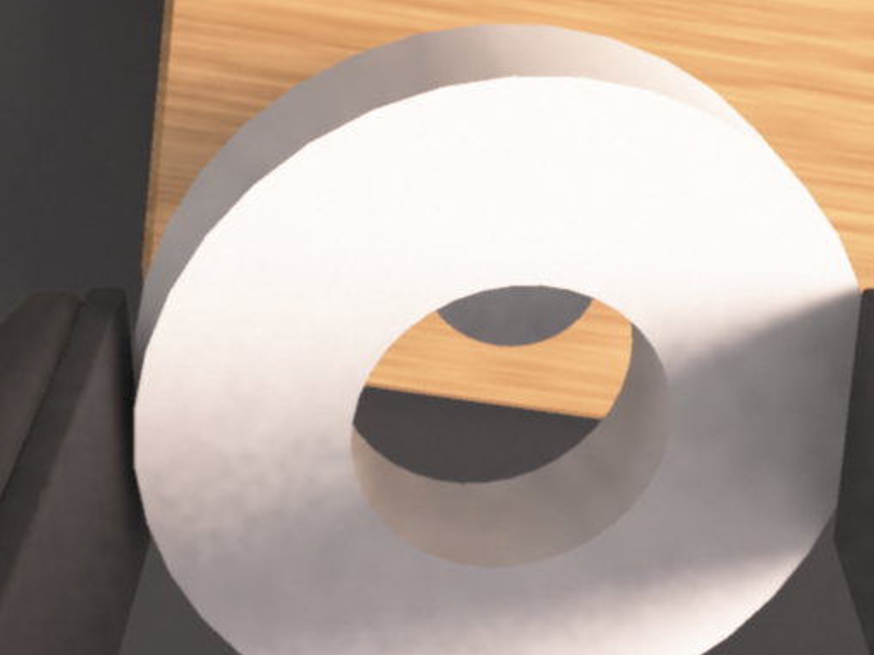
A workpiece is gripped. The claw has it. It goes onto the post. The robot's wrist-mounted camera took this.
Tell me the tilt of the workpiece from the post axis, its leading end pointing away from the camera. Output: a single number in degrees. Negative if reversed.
0
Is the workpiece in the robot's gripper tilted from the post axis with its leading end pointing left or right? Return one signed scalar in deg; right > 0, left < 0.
-10
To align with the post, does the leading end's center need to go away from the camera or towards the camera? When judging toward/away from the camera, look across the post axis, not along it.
Towards
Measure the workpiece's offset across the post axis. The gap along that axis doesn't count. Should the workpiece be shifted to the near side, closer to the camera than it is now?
Yes
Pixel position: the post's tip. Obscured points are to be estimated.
(511, 267)
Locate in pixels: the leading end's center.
(484, 355)
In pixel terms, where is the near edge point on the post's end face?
(508, 183)
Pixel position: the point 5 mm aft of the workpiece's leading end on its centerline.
(499, 394)
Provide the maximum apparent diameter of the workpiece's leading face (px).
691 px
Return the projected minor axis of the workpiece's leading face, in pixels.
597 px
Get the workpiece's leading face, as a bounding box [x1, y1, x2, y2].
[135, 22, 813, 634]
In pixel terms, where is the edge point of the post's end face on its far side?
(513, 346)
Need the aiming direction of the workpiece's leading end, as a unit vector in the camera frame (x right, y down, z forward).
[-0.17, -0.45, 0.88]
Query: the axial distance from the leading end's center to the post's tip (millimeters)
9.1 mm
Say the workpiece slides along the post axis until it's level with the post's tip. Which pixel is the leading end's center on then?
(483, 289)
